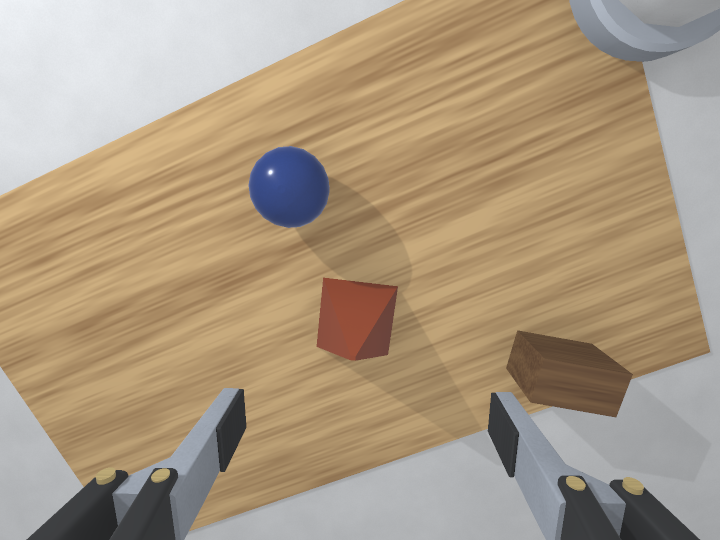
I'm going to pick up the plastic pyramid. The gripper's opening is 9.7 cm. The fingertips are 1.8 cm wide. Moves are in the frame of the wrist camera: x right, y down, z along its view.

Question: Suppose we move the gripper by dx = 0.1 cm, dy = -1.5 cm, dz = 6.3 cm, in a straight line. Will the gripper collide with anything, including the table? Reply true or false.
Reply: false

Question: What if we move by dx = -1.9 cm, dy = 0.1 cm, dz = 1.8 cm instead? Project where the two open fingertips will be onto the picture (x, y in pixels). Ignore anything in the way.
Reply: [214, 396] and [432, 400]

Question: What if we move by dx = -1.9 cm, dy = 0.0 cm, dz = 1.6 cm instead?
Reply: [213, 395] and [433, 398]

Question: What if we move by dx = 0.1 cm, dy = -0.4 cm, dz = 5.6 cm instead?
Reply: [277, 364] and [456, 367]

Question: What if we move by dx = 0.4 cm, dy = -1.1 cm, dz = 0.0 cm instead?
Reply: [254, 379] and [498, 382]
